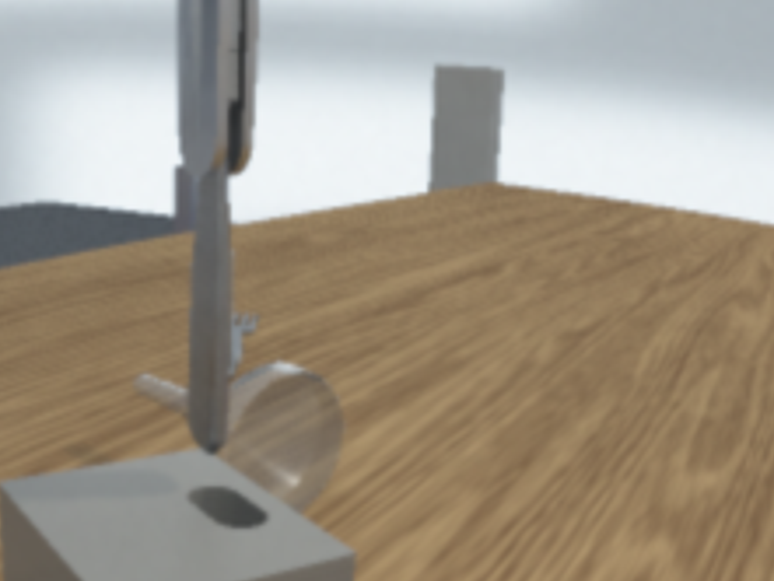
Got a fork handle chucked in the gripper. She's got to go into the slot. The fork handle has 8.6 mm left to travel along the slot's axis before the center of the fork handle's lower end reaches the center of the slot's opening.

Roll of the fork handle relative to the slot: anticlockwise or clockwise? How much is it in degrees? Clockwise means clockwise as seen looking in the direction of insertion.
Clockwise, 6°

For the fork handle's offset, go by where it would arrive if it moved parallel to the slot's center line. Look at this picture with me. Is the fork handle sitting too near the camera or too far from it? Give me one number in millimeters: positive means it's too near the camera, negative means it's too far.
-14.7 mm

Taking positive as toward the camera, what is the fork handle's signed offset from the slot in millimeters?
-14.7 mm
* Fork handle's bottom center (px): (206, 447)
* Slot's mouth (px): (226, 506)
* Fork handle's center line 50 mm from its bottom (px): (212, 237)
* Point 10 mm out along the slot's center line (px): (228, 465)
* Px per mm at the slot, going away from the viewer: 1.8
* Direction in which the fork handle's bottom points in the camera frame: [-0.01, 0.95, 0.31]
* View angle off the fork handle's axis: 69°
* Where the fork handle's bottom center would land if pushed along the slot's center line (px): (205, 480)
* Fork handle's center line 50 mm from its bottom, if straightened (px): (212, 237)
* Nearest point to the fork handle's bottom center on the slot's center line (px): (228, 471)
